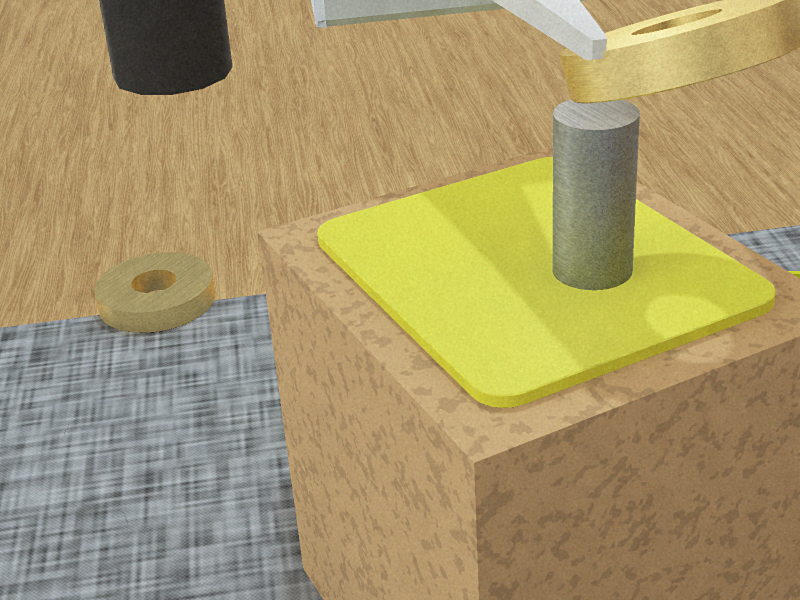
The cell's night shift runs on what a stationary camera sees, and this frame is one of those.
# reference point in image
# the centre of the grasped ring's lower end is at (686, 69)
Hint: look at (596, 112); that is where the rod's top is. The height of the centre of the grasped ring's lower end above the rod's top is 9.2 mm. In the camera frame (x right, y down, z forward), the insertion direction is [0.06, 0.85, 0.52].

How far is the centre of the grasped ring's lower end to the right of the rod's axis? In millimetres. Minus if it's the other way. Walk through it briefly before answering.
Leading end at (686, 69), rod at (596, 112)
Gap along the axis ≈ 9.2 mm
Pushed straight on, it lands at (684, 108)
Its miss has a component of 87.8 px right
Scale that way ≈ 4.56 px/mm
Offset = 87.8 / 4.56 = 19.3 mm
=> 19.3

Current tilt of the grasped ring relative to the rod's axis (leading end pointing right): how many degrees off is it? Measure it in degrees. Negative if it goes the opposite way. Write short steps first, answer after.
Leading end at (686, 69)
10 mm back along its center line: (676, 24)
If it were straight, that would be at (689, 25)
The difference has a component of 12.5 px left
At about 4.74 px/mm, that's 12.5 / 4.74 = 2.6 mm
Its top leans asin(2.6 / 10) = 15° that way, so its leading end points right
=> 15

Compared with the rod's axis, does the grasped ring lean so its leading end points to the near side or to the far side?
Near side

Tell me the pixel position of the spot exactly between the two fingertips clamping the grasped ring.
(716, 37)

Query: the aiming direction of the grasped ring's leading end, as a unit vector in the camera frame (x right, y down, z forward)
[0.27, 0.93, 0.24]

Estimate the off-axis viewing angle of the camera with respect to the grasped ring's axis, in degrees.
83 deg
